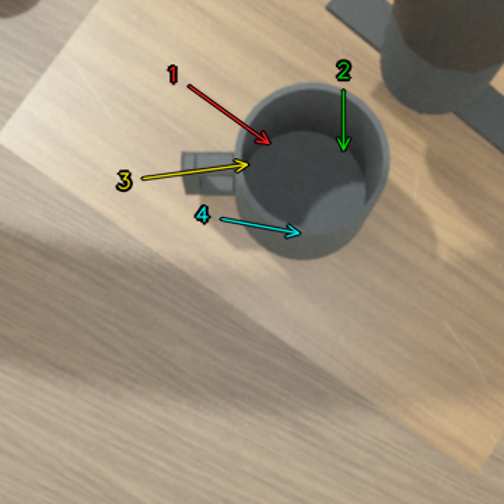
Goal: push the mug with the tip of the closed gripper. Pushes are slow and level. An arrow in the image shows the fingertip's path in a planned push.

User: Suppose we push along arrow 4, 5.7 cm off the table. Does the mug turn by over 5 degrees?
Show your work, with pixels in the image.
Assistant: The push goes from (221, 219) to (298, 233).
In the image, it goes mostly right.
The center of mass is at (295, 179). Projected to the push's height, it's at (297, 171).
The push's line passes below the center of mass.
Pushing right, below the center of mass, turns it counterclockwise.
Answer: Yes.
